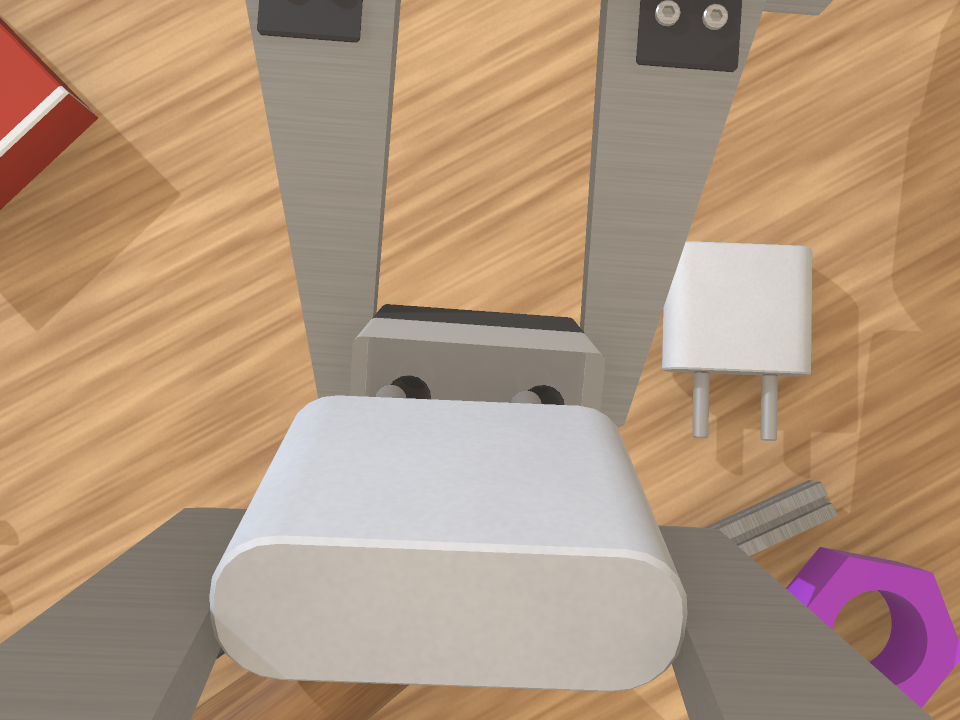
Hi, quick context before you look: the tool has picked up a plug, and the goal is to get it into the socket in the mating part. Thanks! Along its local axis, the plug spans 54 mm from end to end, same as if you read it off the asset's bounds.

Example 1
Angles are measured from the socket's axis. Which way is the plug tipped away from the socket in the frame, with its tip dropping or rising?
rising
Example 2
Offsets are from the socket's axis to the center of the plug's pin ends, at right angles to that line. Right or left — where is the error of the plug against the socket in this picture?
Left
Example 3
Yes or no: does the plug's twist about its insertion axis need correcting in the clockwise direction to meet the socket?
Yes
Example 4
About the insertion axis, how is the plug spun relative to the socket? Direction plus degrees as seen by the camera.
CCW 2°
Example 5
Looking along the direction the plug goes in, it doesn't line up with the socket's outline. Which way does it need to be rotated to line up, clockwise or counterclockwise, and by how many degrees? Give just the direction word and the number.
clockwise 2
